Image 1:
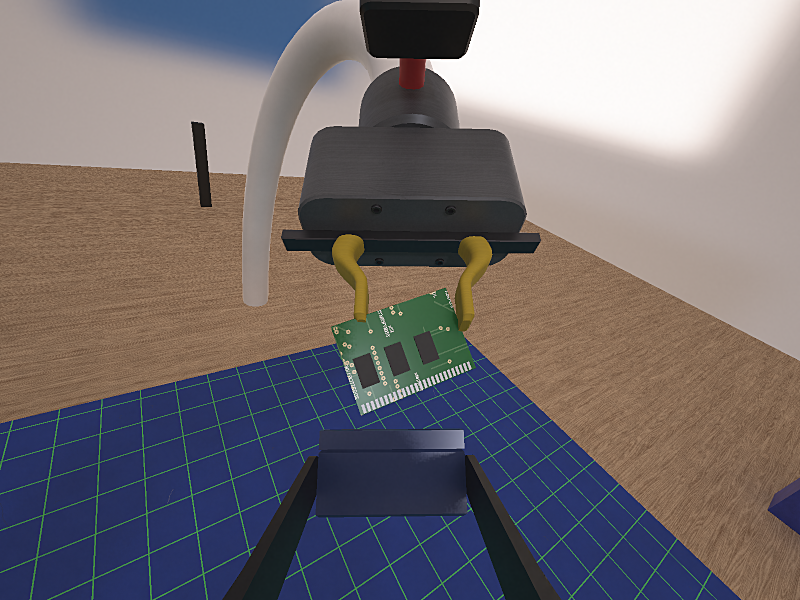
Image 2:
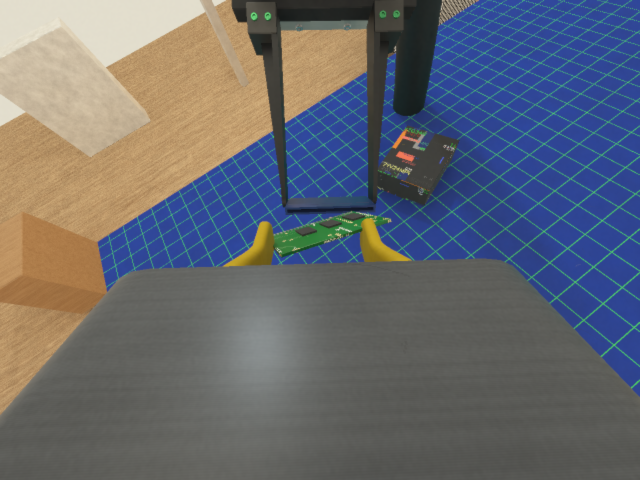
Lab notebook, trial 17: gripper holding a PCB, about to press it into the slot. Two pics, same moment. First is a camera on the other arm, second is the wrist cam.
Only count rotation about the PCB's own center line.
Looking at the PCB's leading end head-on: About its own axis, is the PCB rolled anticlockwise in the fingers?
no
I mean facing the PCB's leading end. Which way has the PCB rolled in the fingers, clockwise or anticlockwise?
clockwise
